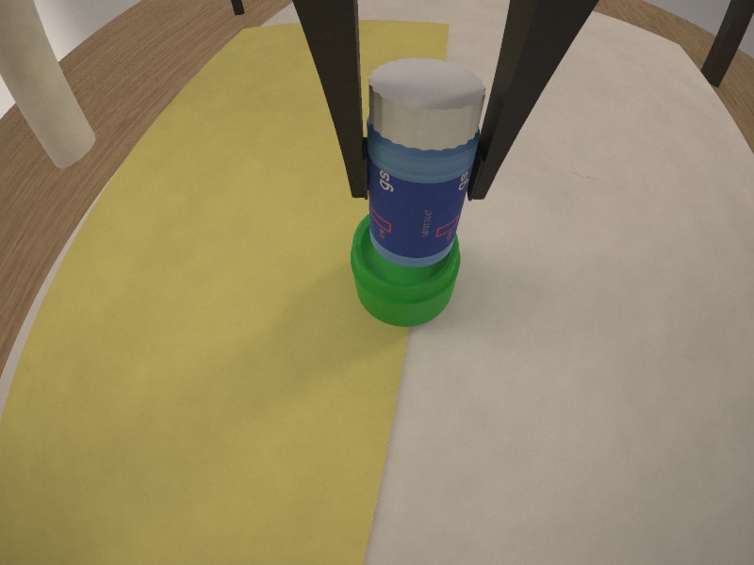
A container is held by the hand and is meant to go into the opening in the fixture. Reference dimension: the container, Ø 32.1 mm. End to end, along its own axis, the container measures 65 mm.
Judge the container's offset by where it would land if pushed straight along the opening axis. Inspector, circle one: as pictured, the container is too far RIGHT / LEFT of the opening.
Right
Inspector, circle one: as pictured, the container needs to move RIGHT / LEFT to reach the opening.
Left
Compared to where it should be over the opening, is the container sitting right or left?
right
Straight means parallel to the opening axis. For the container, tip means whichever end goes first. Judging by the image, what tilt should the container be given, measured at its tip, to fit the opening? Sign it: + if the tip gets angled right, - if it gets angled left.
3°
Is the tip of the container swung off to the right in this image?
No.
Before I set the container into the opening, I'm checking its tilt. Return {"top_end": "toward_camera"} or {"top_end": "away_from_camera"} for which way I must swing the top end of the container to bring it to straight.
{"top_end": "toward_camera"}
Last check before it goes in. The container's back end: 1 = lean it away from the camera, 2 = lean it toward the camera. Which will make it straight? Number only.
2
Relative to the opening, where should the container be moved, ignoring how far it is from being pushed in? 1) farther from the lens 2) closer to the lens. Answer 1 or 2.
1
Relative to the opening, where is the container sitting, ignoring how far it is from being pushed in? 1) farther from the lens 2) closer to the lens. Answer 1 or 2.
2
